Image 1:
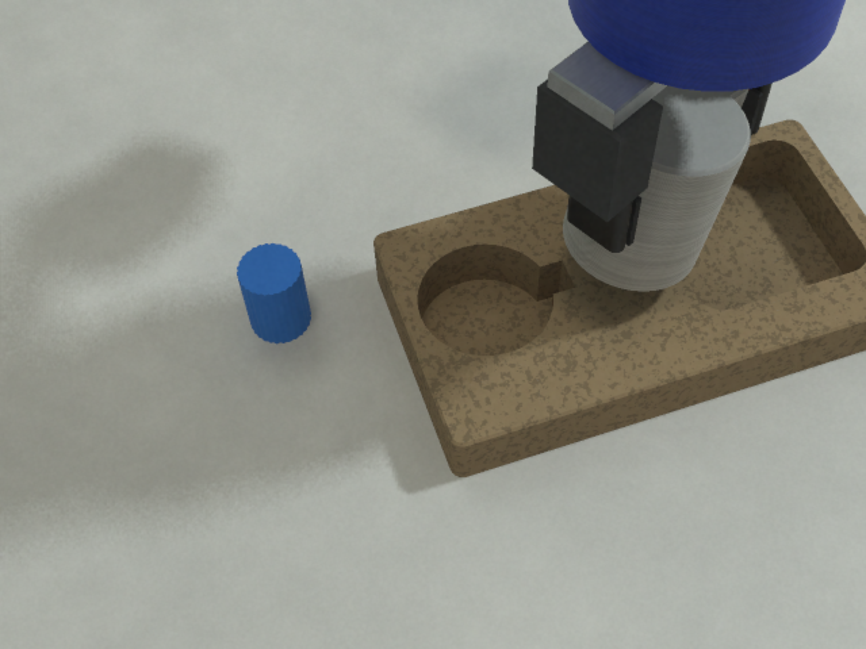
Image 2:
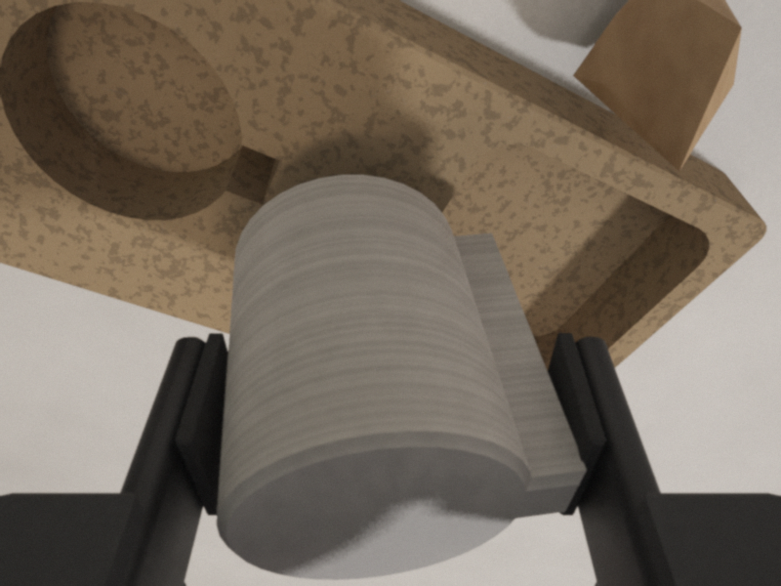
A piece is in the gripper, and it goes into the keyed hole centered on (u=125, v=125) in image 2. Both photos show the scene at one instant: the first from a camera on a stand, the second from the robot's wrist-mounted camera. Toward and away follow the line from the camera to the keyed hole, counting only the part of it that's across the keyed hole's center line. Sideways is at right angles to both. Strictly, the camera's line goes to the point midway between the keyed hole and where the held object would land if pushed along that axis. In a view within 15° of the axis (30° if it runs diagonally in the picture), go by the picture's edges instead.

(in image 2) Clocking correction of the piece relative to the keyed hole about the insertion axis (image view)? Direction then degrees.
CW 26 deg
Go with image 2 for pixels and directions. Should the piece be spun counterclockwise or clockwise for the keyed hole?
Clockwise
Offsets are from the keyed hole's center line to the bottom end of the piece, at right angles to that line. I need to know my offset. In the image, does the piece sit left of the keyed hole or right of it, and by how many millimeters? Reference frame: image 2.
Right of it, 44.8 mm
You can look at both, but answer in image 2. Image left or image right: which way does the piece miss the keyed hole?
Image right
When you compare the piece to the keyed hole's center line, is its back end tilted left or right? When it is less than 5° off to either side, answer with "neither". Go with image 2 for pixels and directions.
Right
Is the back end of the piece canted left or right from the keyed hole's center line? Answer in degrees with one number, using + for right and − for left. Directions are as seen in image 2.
9
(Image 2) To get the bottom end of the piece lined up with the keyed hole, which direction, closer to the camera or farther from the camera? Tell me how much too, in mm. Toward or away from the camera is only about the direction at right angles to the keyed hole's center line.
3.0 mm closer
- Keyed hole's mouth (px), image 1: (485,298)
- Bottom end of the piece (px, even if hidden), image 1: (629,239)
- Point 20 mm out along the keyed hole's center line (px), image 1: (486,258)
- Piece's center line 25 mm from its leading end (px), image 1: (651,182)
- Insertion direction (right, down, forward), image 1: [0.03, 0.55, 0.83]
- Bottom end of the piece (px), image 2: (347,262)
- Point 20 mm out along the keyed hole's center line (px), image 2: (81,185)
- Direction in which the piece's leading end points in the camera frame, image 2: [-0.14, -0.71, 0.69]
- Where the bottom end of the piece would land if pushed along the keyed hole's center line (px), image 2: (350,225)
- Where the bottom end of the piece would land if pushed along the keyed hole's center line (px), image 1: (624,263)
